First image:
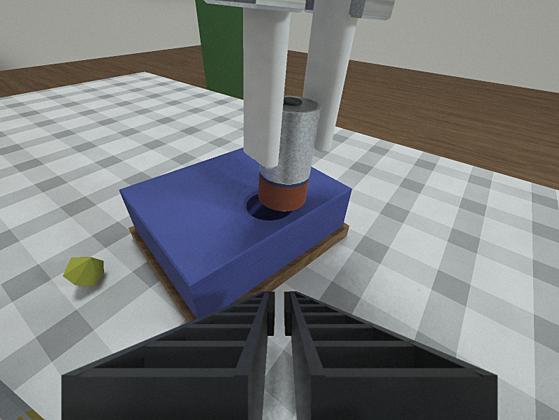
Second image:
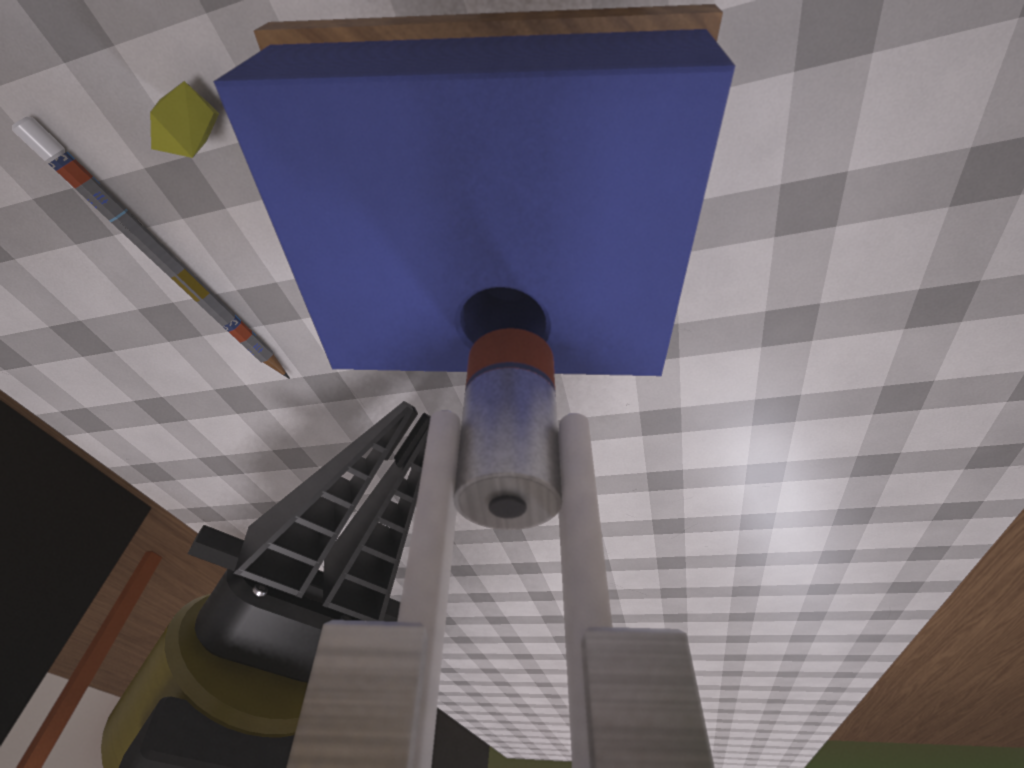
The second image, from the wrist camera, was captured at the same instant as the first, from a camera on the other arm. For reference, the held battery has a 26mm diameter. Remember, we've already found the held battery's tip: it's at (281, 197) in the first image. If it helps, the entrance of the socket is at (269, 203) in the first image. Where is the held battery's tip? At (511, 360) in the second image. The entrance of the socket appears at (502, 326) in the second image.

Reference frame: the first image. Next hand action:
Tilt the held battery's rear end 3 deg left and 2 deg to the near side, pivoting on its tip. Shift the held battery 7.1 mm left and 3.7 mm to the far side. Then slide it straight in.
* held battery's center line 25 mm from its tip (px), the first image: (286, 155)
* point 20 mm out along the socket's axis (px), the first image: (269, 173)
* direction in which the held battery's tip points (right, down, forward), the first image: [-0.08, 0.80, 0.60]
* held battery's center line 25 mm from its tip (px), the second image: (509, 423)
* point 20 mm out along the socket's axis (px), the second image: (496, 371)
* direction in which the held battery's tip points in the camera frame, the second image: [0.02, -0.72, 0.69]
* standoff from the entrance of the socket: 7.3 mm
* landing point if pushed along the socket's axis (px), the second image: (512, 344)
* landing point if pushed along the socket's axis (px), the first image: (281, 207)
